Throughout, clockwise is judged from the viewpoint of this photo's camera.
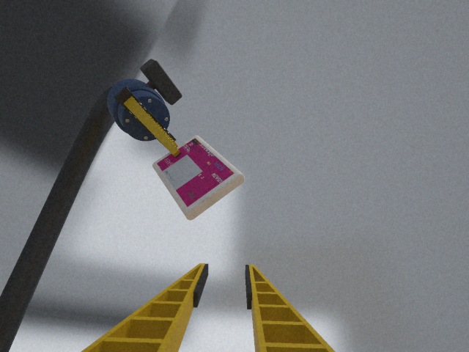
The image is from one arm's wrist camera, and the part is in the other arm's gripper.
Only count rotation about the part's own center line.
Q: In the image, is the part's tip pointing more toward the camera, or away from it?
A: Toward
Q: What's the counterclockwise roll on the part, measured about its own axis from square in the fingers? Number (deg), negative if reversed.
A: -11
